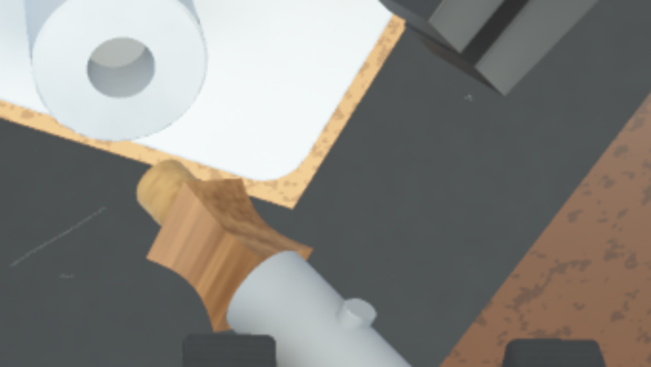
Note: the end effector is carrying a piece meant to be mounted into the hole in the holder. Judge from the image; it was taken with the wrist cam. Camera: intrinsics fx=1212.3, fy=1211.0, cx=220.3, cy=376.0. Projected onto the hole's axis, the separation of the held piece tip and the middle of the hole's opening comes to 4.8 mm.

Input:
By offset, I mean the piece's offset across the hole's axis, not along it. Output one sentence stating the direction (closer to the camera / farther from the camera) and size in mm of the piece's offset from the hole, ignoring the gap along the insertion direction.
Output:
The piece is 12 mm farther from the camera.
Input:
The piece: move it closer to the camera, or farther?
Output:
Closer
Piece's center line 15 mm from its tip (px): (241, 267)
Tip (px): (159, 181)
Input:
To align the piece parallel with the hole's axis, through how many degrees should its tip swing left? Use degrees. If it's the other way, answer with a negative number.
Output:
-26
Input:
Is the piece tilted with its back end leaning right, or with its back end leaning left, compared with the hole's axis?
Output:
Right
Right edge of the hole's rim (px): (154, 60)
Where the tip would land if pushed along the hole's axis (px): (153, 156)
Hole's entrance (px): (121, 68)
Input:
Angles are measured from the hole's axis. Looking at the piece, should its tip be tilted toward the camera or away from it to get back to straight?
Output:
away
